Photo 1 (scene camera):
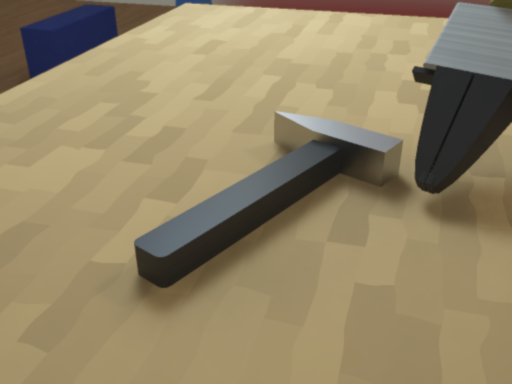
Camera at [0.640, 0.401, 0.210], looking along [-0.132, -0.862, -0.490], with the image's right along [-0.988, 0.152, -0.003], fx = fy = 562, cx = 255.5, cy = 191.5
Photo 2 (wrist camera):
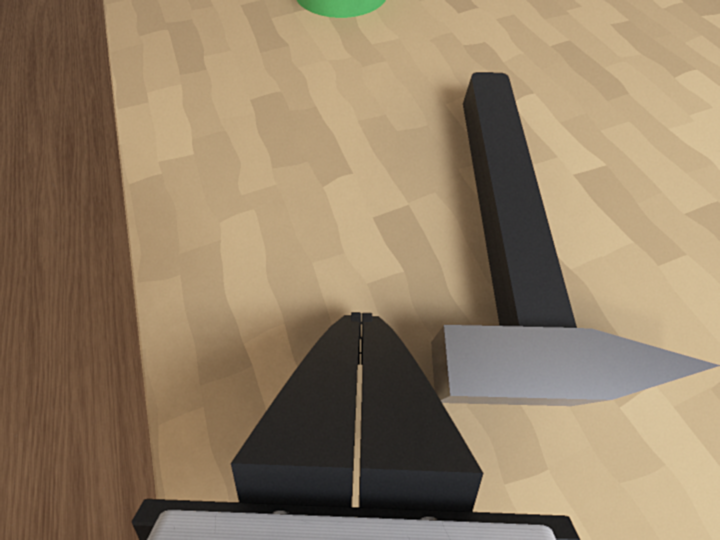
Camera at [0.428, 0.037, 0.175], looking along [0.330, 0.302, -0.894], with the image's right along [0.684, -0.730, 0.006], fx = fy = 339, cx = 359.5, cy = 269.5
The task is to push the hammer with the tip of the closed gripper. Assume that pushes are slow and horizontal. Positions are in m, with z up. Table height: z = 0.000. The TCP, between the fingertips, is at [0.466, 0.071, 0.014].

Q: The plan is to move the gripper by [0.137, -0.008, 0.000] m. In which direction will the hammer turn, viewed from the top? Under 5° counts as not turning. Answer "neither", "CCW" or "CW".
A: CW

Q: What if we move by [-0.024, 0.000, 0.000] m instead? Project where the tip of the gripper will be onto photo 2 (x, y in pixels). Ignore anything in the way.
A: [326, 360]

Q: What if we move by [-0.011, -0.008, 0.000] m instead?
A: [357, 351]

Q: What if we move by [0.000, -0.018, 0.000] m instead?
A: [388, 349]

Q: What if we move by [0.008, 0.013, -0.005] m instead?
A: [354, 300]
